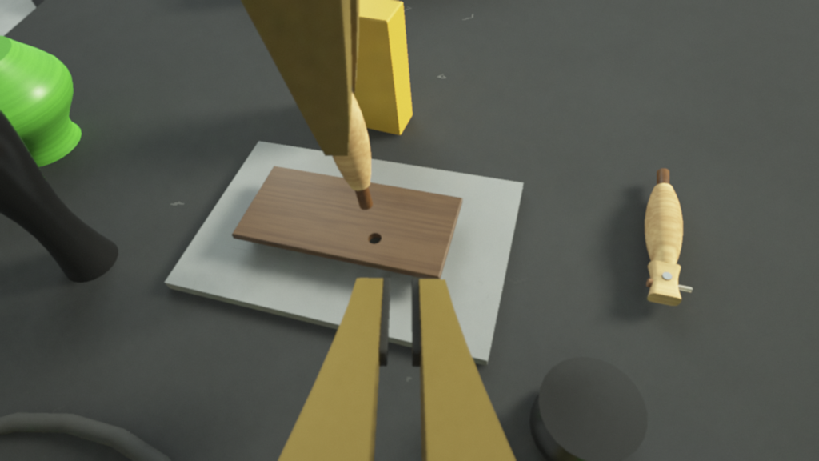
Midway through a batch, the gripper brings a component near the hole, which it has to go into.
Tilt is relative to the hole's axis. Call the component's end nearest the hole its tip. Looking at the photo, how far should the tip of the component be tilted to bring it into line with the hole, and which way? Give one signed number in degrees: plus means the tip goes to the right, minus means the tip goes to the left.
-3°
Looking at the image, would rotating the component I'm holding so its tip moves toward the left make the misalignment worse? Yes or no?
No
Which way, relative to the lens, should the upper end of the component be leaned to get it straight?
Toward the lens
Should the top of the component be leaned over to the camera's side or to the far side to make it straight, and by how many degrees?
To the camera's side, 10 degrees.
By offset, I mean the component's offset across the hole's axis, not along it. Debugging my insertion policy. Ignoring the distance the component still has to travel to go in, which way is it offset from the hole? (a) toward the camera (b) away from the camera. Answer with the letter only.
b
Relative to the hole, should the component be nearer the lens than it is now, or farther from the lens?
Nearer
